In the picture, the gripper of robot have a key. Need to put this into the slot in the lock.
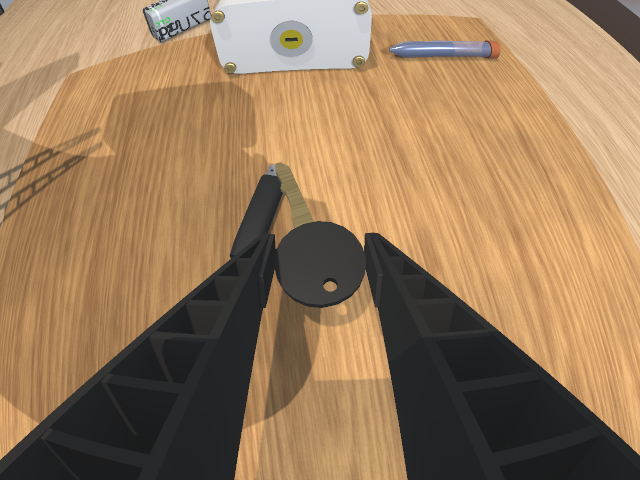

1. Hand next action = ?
Tilt the key's rear end 21° left and 3° away from the camera, pivoting on its tip. Shift the key 0.0008 m right and 0.0029 m away from the camera. Then push it straight in.
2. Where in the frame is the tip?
(278, 164)
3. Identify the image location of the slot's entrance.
(291, 39)
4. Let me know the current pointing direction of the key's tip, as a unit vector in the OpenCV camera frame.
[-0.36, -0.81, 0.46]
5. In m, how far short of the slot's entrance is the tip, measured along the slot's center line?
0.0903 m
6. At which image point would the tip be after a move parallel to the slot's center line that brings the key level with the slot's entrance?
(290, 34)
